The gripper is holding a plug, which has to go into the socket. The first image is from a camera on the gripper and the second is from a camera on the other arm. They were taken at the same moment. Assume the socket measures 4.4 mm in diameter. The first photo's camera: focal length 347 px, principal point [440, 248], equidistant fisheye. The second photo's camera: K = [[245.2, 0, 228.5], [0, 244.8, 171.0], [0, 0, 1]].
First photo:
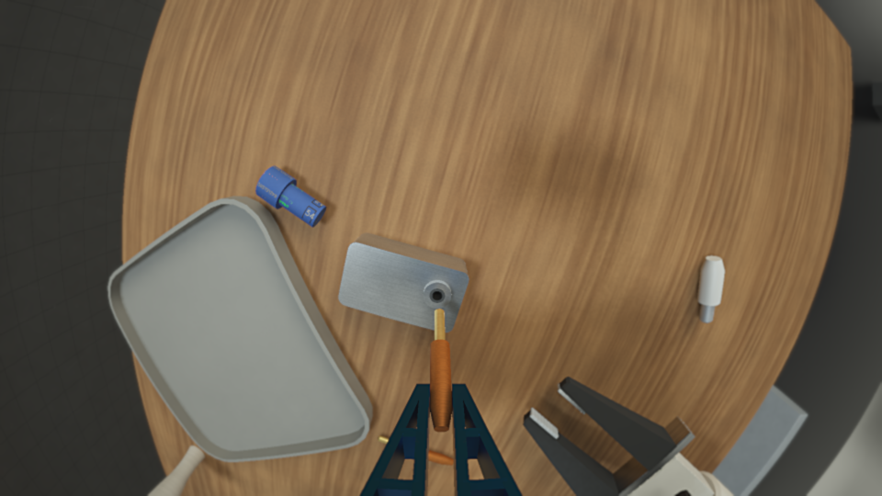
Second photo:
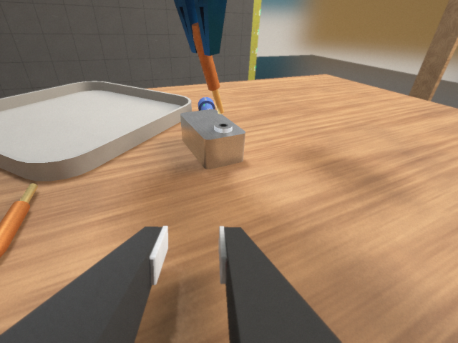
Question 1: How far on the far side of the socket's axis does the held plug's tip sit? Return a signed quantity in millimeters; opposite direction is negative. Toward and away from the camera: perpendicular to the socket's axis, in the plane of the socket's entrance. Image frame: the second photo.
-2.7

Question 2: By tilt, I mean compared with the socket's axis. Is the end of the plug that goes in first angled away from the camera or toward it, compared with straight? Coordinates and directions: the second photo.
away

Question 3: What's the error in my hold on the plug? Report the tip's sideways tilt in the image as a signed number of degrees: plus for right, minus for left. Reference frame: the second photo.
14.4°

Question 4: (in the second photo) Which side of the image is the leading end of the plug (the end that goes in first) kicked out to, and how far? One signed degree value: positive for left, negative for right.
-14.4°

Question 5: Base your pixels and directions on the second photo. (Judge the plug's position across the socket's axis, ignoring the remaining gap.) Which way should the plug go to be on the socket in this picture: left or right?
right

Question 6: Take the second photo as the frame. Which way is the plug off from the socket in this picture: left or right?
left
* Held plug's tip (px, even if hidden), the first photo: [439, 311]
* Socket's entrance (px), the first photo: [437, 295]
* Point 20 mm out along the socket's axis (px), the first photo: [436, 315]
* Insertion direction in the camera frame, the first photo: [0.00, -0.24, 0.97]
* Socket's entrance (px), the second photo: [223, 125]
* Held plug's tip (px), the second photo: [221, 113]
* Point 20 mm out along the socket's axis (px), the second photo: [224, 95]
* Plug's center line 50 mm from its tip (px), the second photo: [197, 28]
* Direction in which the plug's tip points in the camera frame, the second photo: [0.21, 0.66, 0.72]
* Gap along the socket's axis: 9.4 mm
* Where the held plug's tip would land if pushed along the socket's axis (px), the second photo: [221, 126]
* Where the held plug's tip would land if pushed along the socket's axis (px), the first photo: [439, 302]

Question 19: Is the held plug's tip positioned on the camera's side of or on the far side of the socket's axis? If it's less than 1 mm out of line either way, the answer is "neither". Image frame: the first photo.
Far side

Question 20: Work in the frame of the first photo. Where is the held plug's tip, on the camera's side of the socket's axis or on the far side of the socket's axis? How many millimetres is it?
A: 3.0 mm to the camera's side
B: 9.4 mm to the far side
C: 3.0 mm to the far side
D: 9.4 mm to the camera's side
C
